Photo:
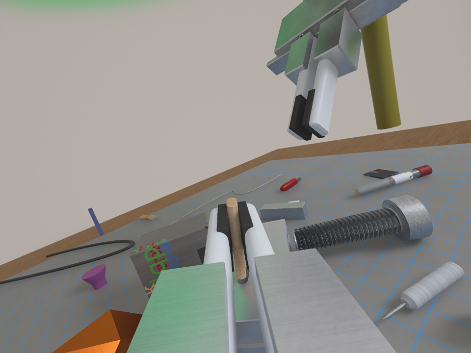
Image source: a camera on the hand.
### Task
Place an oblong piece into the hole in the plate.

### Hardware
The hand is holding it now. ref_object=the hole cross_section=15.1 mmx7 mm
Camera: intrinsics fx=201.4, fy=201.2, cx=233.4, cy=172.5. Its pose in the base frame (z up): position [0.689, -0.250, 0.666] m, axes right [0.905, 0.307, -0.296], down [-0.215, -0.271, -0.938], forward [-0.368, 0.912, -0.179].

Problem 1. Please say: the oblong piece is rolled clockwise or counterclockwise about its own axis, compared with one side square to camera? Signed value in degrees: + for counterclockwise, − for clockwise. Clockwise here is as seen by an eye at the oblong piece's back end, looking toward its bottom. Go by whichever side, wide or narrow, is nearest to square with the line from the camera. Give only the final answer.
0
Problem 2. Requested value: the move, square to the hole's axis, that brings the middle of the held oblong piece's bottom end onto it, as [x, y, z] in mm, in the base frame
[1.1, 0.0, 0.0]
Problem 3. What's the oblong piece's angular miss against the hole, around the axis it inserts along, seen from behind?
14 degrees counterclockwise
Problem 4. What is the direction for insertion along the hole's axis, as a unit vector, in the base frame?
[0.00, 0.00, -1.00]
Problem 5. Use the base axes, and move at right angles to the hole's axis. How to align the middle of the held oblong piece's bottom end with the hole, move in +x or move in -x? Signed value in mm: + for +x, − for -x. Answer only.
1.1
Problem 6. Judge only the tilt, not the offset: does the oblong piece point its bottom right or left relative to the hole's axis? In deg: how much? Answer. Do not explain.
10° left
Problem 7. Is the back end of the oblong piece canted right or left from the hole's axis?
Right
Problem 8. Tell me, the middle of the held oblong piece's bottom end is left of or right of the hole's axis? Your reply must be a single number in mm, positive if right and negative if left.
-0.9
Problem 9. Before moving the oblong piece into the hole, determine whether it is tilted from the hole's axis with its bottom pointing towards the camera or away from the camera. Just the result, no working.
Away
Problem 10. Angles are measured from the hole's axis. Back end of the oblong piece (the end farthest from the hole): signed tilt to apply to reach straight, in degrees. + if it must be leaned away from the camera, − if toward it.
4°
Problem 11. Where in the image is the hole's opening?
[243, 275]
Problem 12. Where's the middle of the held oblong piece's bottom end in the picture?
[240, 271]
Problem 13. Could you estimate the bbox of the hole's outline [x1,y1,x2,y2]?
[237, 267, 249, 284]
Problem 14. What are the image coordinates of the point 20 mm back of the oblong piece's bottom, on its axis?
[237, 243]
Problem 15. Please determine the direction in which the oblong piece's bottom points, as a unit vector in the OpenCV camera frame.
[0.12, 0.97, 0.22]
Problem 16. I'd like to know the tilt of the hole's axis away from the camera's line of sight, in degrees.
53
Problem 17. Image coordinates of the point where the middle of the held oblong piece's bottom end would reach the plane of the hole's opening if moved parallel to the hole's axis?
[242, 275]
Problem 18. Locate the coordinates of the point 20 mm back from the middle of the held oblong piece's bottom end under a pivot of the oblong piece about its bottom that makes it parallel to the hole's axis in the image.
[231, 244]
